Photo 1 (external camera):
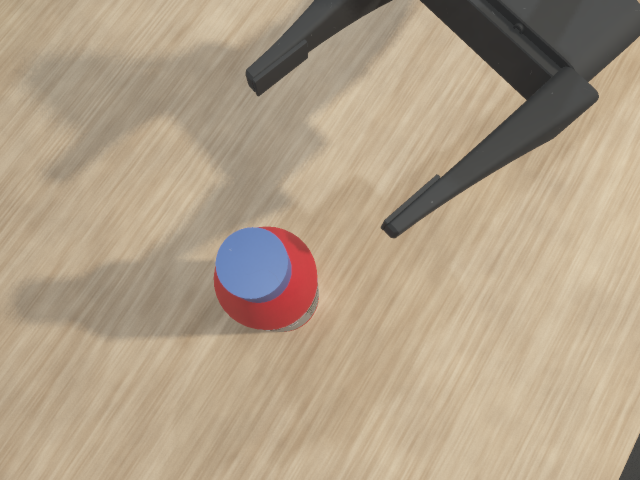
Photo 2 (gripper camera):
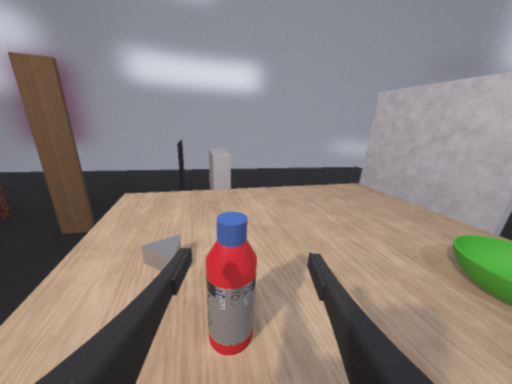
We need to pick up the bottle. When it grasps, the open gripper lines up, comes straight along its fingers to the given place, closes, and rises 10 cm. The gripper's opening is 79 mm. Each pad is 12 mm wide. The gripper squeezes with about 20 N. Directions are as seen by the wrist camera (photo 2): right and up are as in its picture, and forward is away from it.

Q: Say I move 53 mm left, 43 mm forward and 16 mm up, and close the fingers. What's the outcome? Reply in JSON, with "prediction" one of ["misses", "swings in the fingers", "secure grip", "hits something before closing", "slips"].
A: {"prediction": "hits something before closing"}

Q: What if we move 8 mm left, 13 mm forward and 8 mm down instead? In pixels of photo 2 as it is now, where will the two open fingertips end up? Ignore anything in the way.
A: (187, 259) and (292, 263)

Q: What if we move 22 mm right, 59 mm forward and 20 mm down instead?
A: (234, 255) and (314, 258)

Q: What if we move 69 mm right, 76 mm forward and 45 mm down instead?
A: (279, 274) and (353, 277)

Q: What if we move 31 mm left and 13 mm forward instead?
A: (156, 249) and (262, 253)
